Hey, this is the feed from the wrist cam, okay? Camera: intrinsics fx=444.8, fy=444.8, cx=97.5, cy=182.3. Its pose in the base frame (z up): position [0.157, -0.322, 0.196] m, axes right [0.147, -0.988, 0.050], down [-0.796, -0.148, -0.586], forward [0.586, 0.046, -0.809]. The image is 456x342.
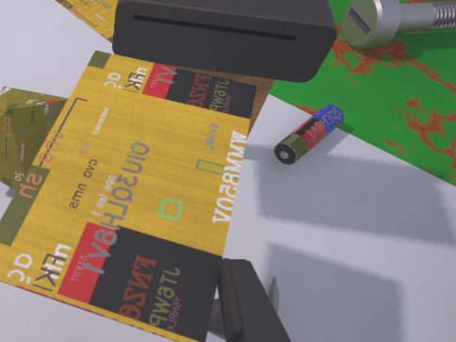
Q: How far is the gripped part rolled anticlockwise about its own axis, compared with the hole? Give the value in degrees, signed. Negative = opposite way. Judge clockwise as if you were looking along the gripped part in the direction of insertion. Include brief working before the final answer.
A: Across its tip, its midline runs from [99, 51] to [252, 85]
Matched to the hole, that would run from [99, 48] to [251, 88]
So it's rolled about 3° anticlockwise
Answer: 3

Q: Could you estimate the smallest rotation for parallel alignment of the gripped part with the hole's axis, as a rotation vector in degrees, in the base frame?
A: [0, 0, 11]

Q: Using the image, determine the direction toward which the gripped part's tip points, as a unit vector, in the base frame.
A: [0.98, -0.19, 0.01]

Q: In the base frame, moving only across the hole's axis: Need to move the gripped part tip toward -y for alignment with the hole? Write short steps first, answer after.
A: Move to the right ≈ 12.7 mm, along [0.00, -0.98, 0.19]
Move further from the camera ≈ -2.7 mm, along [0.00, -0.19, -0.98]
y: 12.7 × -0.98 + -2.7 × -0.19 = -11.9 mm
Answer: yes

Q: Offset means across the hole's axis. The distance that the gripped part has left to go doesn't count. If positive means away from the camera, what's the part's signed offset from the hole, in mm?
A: +2.7 mm

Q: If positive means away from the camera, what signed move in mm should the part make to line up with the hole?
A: -2.7 mm

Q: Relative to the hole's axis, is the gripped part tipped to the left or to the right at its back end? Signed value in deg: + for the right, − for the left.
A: -11

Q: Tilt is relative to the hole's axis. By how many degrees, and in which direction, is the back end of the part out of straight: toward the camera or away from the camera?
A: 2°, toward the camera

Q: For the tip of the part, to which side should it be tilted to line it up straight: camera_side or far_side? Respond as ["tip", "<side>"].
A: ["tip", "camera_side"]
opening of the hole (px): [213, 27]
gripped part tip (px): [173, 68]
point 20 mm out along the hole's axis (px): [213, 65]
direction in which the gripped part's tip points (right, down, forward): [0.33, -0.76, 0.56]
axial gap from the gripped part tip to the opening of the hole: 17.5 mm
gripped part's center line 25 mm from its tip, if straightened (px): [169, 122]
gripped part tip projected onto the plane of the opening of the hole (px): [175, 35]
